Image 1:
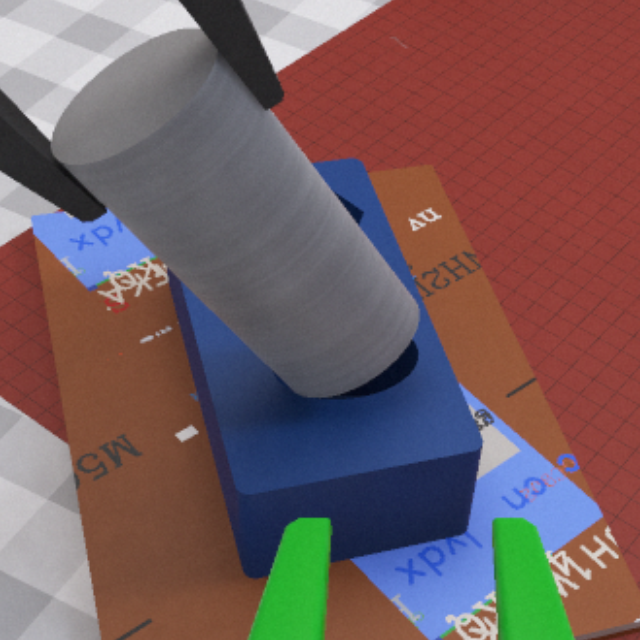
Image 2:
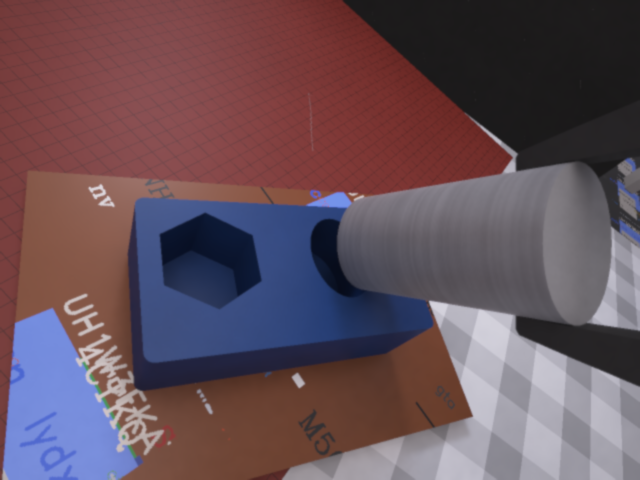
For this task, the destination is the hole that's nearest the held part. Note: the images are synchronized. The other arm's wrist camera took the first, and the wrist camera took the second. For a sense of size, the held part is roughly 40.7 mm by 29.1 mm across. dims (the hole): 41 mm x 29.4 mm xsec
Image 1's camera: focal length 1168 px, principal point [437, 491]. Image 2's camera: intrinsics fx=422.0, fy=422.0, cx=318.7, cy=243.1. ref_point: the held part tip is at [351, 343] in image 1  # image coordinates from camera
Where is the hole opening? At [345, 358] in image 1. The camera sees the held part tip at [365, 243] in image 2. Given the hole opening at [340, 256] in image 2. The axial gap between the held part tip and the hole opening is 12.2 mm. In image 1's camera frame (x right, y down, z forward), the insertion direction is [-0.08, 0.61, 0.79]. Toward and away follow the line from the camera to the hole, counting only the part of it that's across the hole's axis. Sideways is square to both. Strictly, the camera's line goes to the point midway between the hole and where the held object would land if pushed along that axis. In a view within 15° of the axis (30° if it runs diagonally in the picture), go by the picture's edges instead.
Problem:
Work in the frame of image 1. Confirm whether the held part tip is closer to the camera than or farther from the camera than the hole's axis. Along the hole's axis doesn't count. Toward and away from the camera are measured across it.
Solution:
Closer
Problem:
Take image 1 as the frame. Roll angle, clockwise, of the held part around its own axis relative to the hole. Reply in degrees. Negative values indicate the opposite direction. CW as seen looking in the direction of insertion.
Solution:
0
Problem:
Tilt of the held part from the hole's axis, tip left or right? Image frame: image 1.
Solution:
Right
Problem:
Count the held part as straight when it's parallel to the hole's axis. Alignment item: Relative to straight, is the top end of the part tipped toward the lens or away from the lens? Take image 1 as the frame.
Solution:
The top end is tipped 9° toward the lens.
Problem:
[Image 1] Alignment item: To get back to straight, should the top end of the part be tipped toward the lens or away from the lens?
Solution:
The top end should be tipped 9° away from the lens.
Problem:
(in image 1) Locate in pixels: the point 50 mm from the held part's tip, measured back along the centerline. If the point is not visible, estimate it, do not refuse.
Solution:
[248, 227]
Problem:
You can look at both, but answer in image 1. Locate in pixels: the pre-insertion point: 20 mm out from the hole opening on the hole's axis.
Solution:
[347, 305]
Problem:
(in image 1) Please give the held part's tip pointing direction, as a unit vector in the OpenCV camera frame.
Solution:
[0.41, 0.43, 0.80]
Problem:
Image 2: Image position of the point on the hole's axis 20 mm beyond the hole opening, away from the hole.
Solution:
[362, 233]
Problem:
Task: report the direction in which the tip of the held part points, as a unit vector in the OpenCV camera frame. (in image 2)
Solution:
[-0.47, 0.00, 0.88]
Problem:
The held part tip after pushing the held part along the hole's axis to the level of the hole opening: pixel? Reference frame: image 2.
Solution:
[352, 256]
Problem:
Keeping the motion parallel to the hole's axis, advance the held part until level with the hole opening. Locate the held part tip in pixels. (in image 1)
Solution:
[350, 375]
